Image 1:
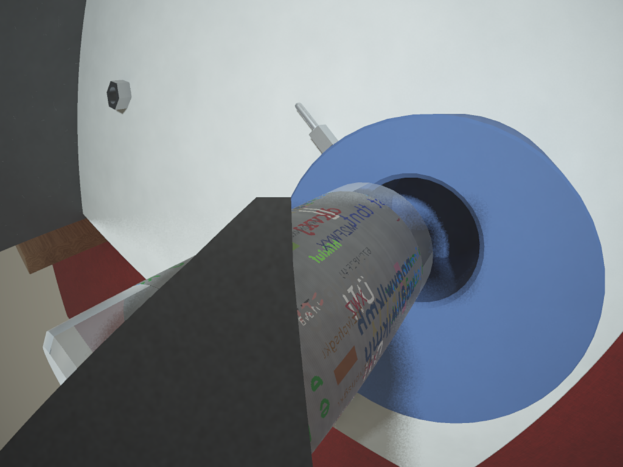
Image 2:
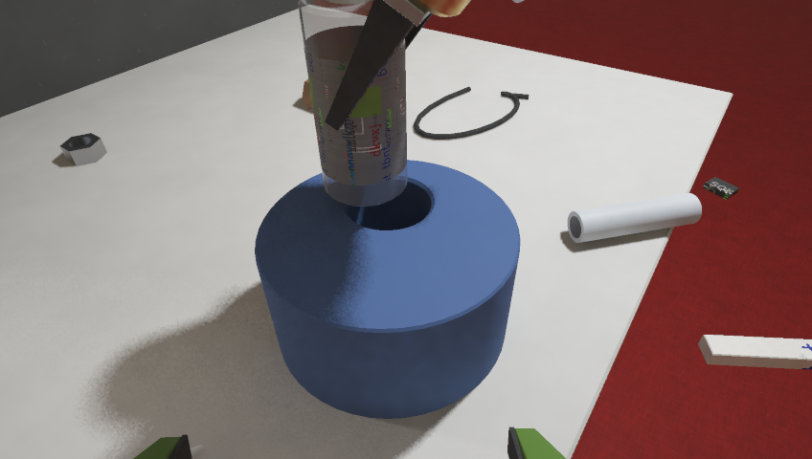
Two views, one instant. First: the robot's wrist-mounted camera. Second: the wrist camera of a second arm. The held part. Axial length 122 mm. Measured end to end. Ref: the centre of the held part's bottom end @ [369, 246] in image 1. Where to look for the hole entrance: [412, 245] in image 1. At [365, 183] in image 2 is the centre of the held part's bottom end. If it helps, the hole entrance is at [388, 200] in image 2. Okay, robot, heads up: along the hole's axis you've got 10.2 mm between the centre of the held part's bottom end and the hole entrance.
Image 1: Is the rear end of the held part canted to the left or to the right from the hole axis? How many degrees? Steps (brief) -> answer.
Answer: Leading end at [369, 246]
30 mm back along its center line: [332, 280]
If it were straight, that would be at [332, 280]
The difference has a component of 0.0 px to the right
At about 2.86 px/mm, that's 0.0 / 2.86 = 0.0 mm
Its rear end leans asin(0.0 / 30) = 0° that way
Answer: 0°
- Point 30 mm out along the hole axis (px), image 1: [386, 278]
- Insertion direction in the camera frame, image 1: [0.53, -0.32, 0.78]
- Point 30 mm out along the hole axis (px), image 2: [386, 160]
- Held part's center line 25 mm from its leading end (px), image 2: [363, 148]
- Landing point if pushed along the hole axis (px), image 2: [367, 196]
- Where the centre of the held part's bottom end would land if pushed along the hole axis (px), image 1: [379, 237]
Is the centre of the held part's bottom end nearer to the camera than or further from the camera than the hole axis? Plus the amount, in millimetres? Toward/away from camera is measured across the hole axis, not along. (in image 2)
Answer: 5.7 mm further
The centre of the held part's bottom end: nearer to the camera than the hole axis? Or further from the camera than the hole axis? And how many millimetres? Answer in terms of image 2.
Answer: 5.7 mm further
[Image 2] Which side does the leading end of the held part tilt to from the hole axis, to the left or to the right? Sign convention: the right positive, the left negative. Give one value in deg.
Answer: 0
